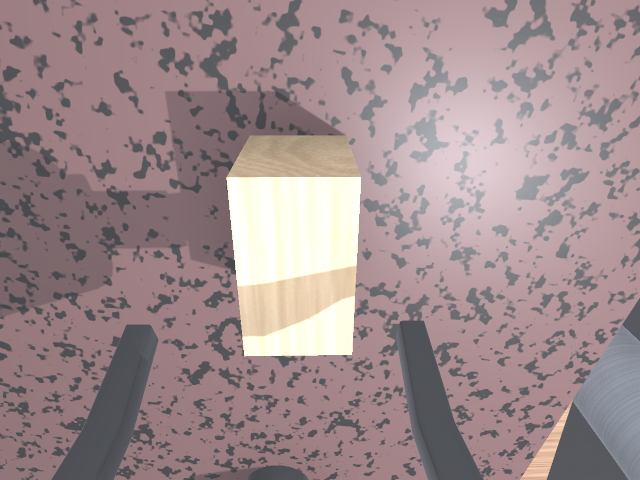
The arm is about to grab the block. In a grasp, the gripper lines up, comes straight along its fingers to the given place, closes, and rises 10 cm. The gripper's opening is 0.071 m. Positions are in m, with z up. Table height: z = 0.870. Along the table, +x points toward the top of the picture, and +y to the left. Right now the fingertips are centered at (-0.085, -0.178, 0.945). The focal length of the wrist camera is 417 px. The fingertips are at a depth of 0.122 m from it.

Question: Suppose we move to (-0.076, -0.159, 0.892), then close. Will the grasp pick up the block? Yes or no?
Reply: No

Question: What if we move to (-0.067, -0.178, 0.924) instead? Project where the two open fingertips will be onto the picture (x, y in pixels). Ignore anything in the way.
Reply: (166, 245) and (389, 243)

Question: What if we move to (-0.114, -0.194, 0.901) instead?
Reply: (241, 318) and (410, 316)
